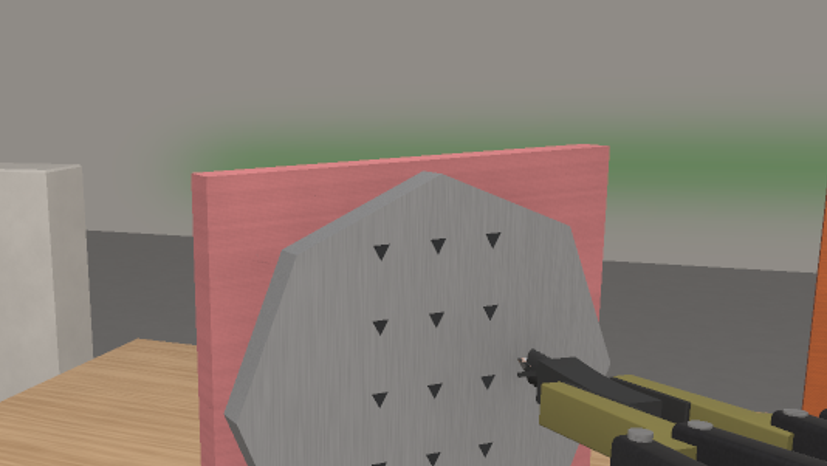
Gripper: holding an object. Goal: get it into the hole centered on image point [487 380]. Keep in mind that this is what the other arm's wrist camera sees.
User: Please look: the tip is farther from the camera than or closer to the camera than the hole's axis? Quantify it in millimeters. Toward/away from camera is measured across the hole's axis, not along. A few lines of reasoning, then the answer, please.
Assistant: Tip at [523, 361], hole at [487, 380]
Gap along the axis ≈ 1.3 mm
Pushed straight in, it lands at [520, 360]
Its miss has a component of 21.9 px farther from the camera
Scale that way ≈ 2.83 px/mm
Offset = 21.9 / 2.83 = 7.7 mm
Answer: farther, 7.7 mm
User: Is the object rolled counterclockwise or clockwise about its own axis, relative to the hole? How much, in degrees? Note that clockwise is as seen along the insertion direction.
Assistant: Hard to tell from this view: somewhere between 10 degrees clockwise and 19 degrees counterclockwise. I'd look again from closer, or from another side.
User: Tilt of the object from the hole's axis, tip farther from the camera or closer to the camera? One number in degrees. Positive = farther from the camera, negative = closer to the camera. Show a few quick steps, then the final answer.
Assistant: Tip at [523, 361]
10 mm back along its center line: [541, 371]
If it were straight, that would be at [547, 371]
The difference has a component of 5.0 px closer to the camera
At about 2.87 px/mm, that's 5.0 / 2.87 = 1.7 mm
Its tail end leans asin(1.7 / 10) = 10° that way, so its tip points farther from the camera
Answer: 10
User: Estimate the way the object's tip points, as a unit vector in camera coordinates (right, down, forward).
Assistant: [-0.16, -0.22, 0.96]
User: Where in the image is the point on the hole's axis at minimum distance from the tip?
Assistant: [490, 381]
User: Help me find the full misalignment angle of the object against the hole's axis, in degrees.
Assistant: 11 degrees
